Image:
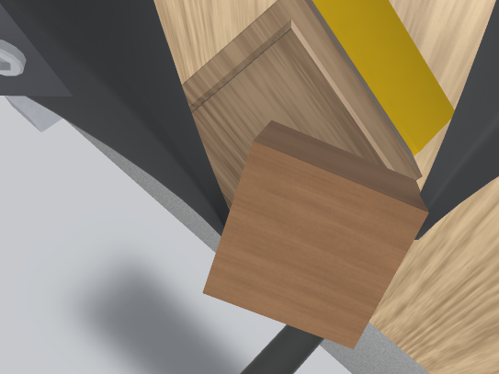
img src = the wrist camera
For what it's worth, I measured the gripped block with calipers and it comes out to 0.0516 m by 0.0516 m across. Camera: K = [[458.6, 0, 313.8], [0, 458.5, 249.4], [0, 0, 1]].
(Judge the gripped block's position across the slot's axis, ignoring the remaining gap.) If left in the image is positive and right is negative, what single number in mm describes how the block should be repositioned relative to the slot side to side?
+20.2 mm
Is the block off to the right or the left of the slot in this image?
The right
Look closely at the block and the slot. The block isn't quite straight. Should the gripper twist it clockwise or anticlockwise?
clockwise
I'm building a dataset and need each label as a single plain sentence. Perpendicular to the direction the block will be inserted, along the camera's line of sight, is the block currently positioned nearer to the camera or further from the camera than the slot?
It is positioned further from the camera.
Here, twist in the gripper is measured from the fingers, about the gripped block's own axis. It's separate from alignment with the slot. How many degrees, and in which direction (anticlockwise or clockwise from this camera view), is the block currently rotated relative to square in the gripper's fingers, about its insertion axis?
21°, clockwise
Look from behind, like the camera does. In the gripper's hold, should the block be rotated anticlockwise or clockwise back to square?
It should be rotated anticlockwise by 21 degrees.
